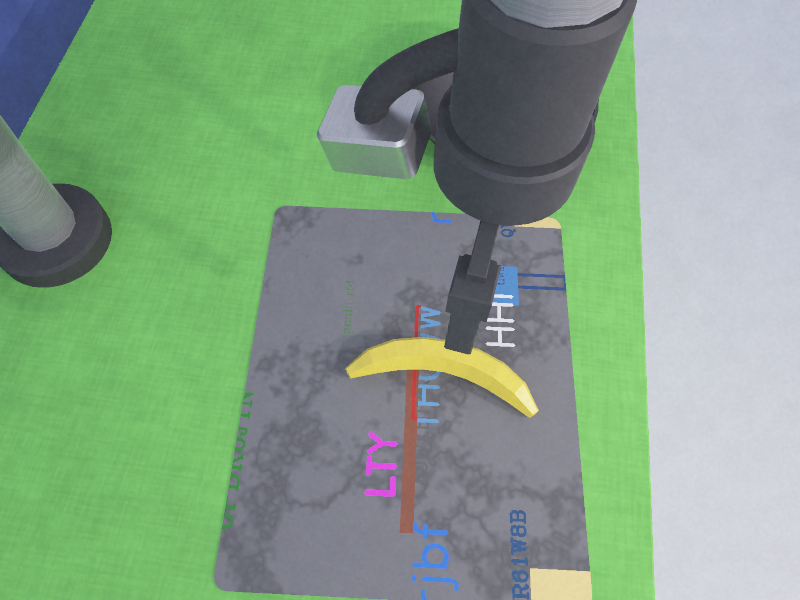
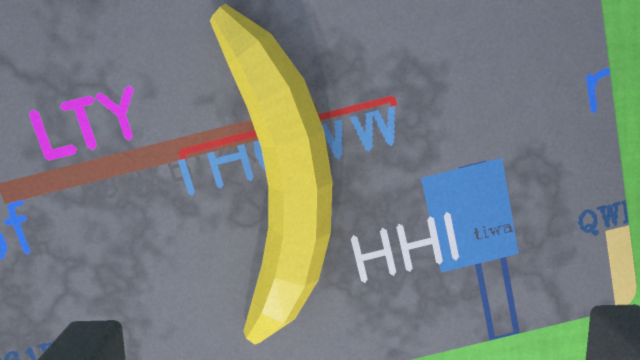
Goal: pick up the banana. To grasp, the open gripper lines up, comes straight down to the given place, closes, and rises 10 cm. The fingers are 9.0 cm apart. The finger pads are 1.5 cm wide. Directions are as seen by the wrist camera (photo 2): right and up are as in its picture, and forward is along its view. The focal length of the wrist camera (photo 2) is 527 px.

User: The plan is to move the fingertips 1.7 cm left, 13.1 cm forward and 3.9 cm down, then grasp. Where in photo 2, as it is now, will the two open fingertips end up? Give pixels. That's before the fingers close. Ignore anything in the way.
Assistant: (197, 344) and (400, 337)

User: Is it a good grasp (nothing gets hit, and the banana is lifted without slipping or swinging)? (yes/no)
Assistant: no
